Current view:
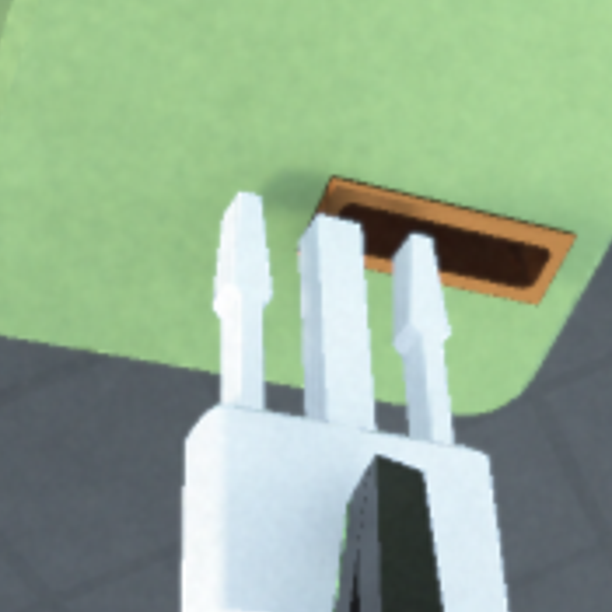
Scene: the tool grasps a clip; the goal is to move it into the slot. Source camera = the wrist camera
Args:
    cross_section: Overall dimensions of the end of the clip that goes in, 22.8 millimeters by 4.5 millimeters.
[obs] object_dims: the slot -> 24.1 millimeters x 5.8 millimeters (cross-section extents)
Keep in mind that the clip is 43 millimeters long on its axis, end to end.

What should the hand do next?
Swing the clip's rear end 9° to the right and 13° toward the viewer, pivoting on its tip. Shift the clip 10.3 mm to the right and 8.1 mm away from the viewer. Then guide it straight in.

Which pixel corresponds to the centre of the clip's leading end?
(329, 229)

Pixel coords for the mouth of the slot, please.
(441, 247)

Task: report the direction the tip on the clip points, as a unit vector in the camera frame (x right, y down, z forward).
[-0.12, -0.74, 0.66]

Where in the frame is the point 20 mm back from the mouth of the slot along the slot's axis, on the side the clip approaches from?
(486, 378)

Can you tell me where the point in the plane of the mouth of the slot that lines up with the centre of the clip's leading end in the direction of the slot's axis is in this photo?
(326, 216)

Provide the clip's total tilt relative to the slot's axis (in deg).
15°
